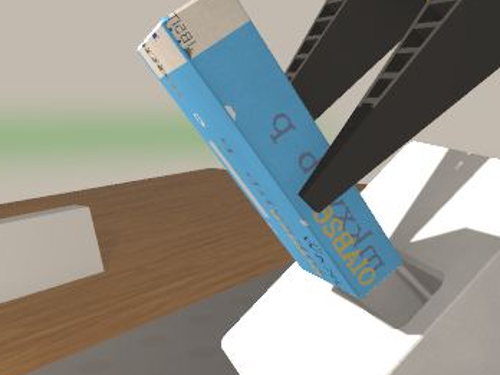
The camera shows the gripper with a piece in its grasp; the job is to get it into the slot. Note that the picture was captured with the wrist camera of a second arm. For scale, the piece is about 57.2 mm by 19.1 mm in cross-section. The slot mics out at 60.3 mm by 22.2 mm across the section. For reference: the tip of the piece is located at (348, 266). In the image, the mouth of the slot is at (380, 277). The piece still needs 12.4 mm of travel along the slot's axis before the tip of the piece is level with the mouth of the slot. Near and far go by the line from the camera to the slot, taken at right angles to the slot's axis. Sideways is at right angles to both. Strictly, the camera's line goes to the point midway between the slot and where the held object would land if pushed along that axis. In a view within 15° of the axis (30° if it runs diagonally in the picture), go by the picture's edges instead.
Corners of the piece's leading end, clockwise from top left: (303, 268), (337, 241), (403, 264), (362, 298)
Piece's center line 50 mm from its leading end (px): (260, 141)
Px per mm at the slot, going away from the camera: 1.4
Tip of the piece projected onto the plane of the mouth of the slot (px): (369, 288)
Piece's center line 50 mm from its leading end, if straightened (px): (244, 159)
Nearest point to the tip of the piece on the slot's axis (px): (359, 255)
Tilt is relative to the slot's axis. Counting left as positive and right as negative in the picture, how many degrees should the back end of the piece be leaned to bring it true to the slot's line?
8°
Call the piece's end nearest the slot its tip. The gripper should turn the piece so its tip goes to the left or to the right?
So the tip goes to the right.
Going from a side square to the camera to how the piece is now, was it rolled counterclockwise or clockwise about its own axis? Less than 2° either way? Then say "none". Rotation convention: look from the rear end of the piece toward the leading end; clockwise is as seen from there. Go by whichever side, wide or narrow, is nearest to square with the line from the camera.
Counterclockwise
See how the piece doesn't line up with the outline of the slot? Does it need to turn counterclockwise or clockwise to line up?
clockwise
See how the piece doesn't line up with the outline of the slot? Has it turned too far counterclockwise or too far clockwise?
counterclockwise
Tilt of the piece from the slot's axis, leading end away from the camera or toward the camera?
Toward
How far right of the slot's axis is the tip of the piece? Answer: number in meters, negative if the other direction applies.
-0.006
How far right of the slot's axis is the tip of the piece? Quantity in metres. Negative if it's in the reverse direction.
-0.006
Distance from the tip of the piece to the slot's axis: 0.006 m
